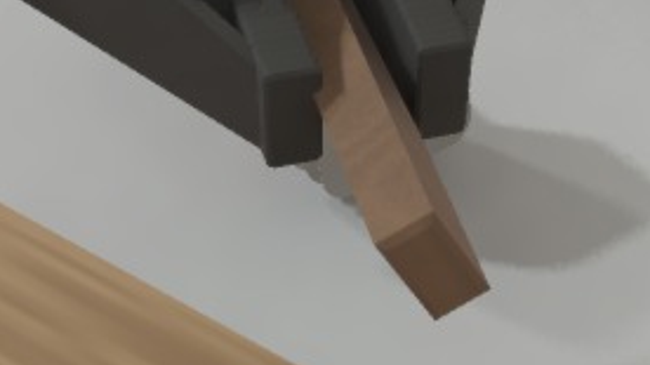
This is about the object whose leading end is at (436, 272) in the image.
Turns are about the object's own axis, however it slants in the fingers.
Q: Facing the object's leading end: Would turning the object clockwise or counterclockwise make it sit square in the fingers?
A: Clockwise
